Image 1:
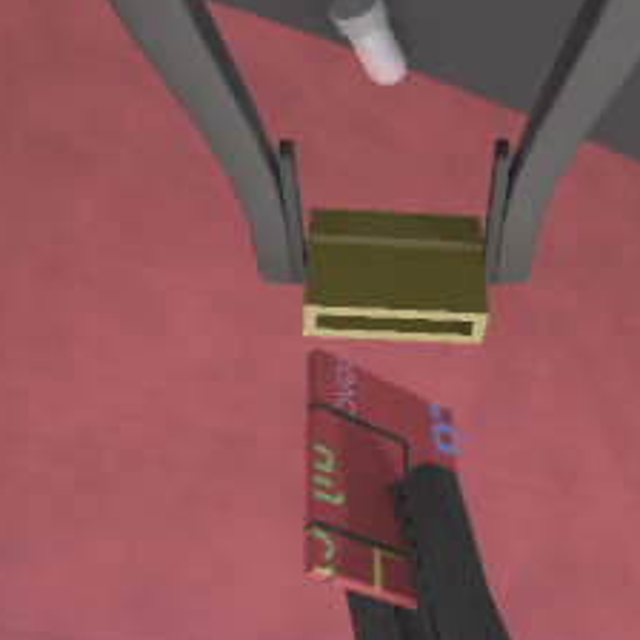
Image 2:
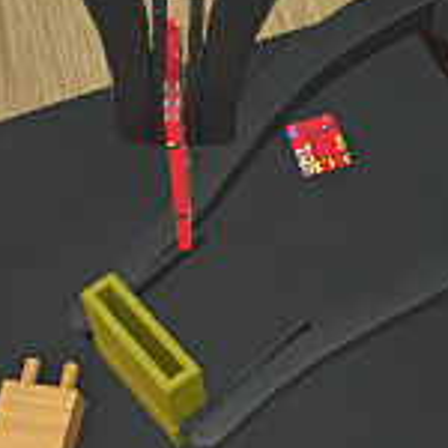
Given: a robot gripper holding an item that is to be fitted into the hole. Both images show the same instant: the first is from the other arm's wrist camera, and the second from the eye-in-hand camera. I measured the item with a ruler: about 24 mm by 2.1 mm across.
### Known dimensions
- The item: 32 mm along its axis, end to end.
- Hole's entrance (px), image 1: (394,324)
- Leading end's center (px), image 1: (383,383)
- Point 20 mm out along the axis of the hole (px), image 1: (396,427)
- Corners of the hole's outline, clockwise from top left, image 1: (316,314), (474,321), (471,335), (316,328)
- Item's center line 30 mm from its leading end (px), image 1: (390,583)
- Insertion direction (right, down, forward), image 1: [-0.01, -0.83, 0.56]
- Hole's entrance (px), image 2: (138,330)
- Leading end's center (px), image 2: (185,198)
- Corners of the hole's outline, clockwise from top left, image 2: (94,294), (109,284), (185,368), (169,380)
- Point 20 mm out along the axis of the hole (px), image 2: (122,267)
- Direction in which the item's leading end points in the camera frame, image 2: [0.07, 0.60, 0.80]
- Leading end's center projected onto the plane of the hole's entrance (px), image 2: (197,275)
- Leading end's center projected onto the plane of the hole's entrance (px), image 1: (382,256)
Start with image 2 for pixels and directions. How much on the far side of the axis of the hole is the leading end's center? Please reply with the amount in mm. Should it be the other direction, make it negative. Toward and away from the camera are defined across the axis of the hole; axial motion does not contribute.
10.2
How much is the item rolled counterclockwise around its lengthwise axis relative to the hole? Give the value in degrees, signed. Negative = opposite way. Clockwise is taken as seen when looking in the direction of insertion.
-36
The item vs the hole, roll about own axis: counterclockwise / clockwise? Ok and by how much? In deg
Clockwise, 36 deg
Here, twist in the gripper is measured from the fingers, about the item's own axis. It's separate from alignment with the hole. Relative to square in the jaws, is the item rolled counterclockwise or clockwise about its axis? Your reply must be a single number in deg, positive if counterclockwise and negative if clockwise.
1
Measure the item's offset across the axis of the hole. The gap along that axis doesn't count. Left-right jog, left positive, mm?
13.3 mm
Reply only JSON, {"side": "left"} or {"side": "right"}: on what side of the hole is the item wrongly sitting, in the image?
{"side": "right"}
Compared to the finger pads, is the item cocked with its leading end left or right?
Right
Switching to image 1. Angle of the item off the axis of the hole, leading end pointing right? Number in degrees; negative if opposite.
-1
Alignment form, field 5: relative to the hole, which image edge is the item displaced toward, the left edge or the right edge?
Left edge
